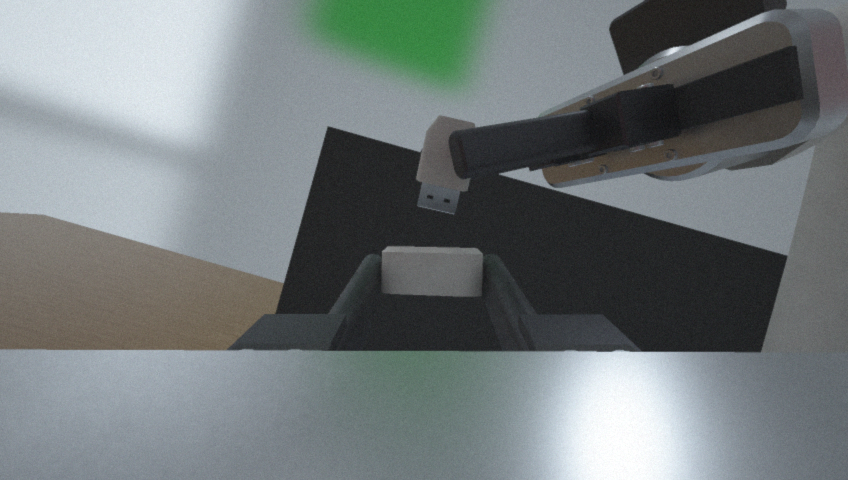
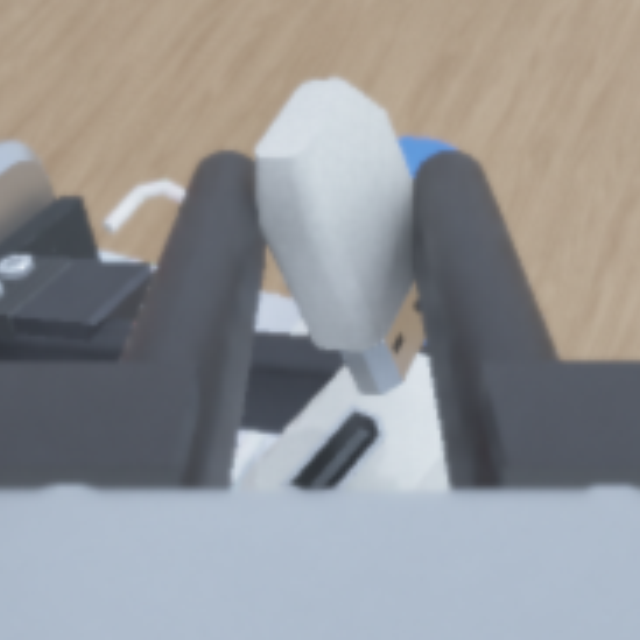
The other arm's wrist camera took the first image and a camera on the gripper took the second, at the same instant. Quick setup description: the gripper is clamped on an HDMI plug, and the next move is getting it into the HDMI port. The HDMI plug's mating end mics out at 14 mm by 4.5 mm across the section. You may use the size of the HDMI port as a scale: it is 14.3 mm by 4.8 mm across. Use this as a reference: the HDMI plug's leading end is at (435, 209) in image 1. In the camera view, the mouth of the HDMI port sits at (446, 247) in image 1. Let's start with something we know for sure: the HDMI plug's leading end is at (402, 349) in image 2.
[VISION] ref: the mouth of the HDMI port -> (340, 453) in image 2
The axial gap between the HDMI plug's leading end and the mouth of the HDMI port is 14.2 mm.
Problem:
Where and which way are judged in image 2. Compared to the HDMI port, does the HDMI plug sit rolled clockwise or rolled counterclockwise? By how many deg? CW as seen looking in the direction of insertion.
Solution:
6° counterclockwise
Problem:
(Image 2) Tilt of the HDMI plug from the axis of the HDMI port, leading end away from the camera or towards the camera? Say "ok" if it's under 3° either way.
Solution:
Away
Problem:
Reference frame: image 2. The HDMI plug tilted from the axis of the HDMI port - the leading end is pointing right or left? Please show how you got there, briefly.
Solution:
Leading end at (402, 349)
30 mm back along its center line: (310, 136)
If it were straight, that would be at (411, 112)
The difference has a component of 100.7 px left
At about 10.0 px/mm, that's 100.7 / 10.0 = 10.1 mm
Its rear end leans asin(10.1 / 30) = 20° that way, so its leading end points right
Answer: Right
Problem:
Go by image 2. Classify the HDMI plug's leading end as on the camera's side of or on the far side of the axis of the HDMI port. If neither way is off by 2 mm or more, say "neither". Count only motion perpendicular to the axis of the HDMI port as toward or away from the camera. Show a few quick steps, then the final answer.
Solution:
Image 2: leading end at (402, 349), HDMI port at (340, 453)
Image 1: leading end at (435, 209), HDMI port at (446, 247)
Let g be the gap along the axis, d the offset away from image 2's camera, and s the offset to the right in image 2
s ≈ 6.7 mm
In image 2 it looks 11.2 mm out along the axis: 0.73 g + 0.68 d - 0.02 s = 11.2
In image 1 it looks 14.1 mm out along the axis: 1.0 g + 0.01 d - 0.01 s = 14.1
Solving: g = 14.2 mm, d = 1.5 mm
Answer: neither
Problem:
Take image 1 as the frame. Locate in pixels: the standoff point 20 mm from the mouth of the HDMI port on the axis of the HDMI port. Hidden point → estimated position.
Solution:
(447, 191)
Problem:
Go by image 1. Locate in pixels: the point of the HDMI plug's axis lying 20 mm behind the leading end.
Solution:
(448, 155)
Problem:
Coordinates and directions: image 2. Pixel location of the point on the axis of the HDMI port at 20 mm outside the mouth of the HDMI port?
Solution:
(342, 313)
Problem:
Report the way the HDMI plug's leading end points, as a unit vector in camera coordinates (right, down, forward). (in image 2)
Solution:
[0.34, 0.80, 0.49]
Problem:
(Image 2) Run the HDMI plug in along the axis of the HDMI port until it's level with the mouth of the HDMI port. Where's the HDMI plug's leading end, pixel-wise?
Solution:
(398, 447)
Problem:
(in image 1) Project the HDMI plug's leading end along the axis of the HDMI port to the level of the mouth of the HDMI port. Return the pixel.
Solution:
(435, 247)
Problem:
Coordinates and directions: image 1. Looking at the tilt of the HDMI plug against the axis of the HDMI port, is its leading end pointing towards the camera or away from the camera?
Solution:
Away
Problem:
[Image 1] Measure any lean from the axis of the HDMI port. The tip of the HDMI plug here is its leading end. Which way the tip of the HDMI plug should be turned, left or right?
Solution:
It should be turned to the right.
